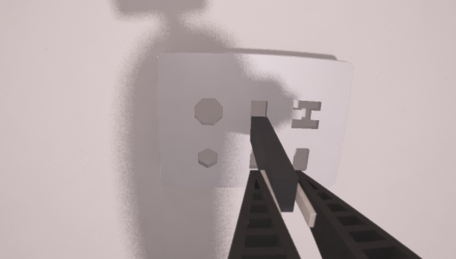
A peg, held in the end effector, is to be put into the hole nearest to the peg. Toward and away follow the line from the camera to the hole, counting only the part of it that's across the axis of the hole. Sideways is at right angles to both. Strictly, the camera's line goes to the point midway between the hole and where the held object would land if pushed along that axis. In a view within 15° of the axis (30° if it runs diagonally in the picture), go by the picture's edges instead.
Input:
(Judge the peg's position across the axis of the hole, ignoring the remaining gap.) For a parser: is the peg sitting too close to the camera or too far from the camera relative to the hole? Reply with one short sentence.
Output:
It is too far from the camera.
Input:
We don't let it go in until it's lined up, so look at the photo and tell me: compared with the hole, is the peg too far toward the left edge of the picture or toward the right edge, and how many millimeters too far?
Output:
Toward the left edge, 5 mm
